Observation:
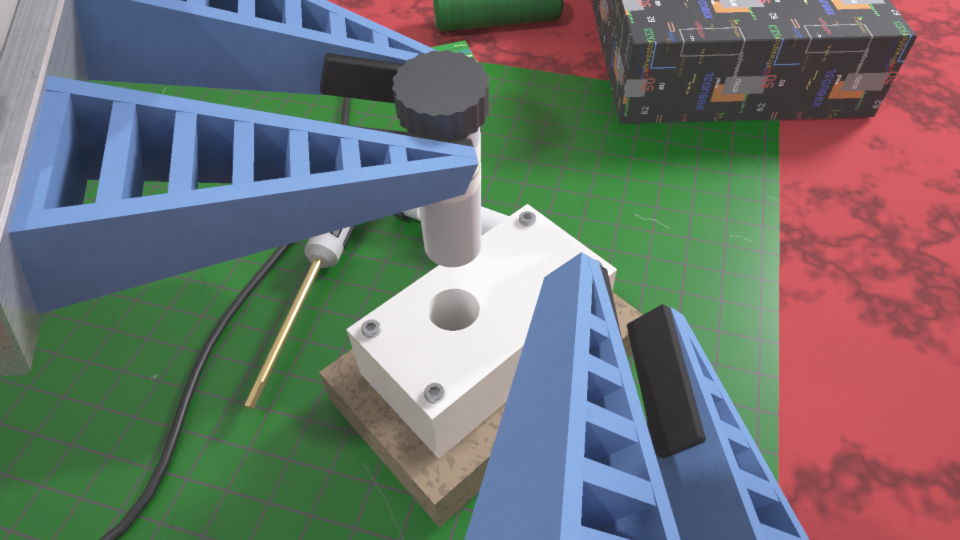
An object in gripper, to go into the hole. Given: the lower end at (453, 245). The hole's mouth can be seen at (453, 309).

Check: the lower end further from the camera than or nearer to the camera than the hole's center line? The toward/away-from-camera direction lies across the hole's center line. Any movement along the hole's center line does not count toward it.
Nearer

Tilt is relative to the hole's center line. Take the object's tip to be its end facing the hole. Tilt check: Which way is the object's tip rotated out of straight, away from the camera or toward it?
The tip is rotated 6° away from the camera.

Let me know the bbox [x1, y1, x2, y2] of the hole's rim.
[427, 288, 479, 330]

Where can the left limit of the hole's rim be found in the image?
(427, 311)

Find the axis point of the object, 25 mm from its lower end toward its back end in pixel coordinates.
(448, 182)

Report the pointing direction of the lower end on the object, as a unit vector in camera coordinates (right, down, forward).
[0.01, 0.55, 0.84]

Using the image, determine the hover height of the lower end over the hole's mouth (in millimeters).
39.5

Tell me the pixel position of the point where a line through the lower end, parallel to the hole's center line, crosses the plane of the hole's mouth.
(460, 331)

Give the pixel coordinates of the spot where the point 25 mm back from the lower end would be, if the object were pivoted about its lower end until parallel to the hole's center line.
(447, 174)

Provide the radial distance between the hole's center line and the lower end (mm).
8.7
